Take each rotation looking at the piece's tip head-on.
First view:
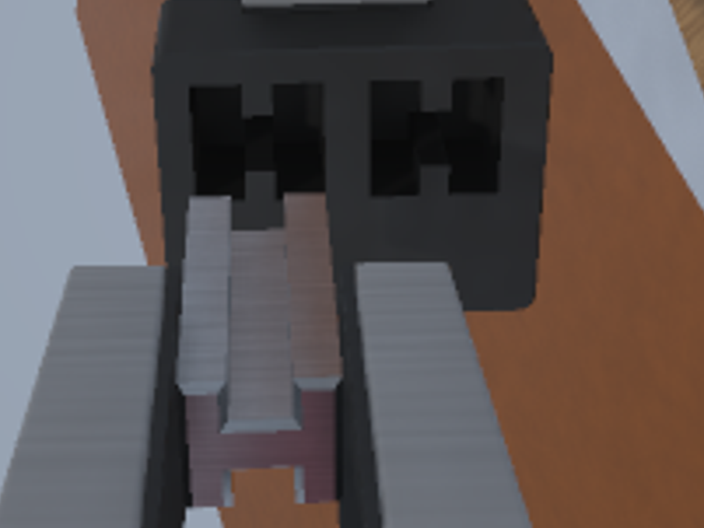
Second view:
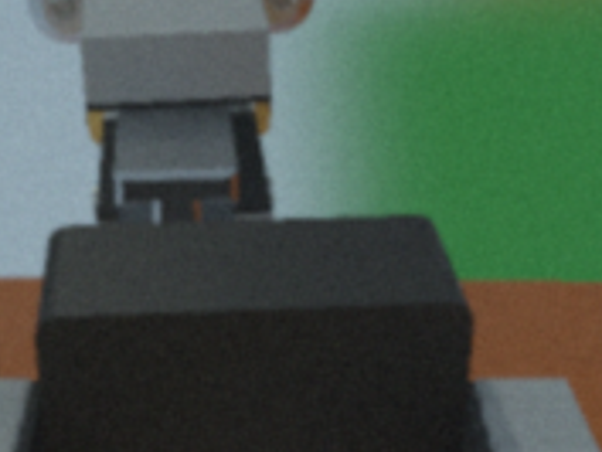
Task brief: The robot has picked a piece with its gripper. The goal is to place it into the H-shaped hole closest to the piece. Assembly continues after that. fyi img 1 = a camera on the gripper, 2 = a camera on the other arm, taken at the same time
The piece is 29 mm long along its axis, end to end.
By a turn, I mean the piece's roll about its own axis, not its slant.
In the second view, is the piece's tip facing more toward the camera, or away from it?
Toward

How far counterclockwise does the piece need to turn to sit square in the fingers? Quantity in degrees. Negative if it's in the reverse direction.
+1
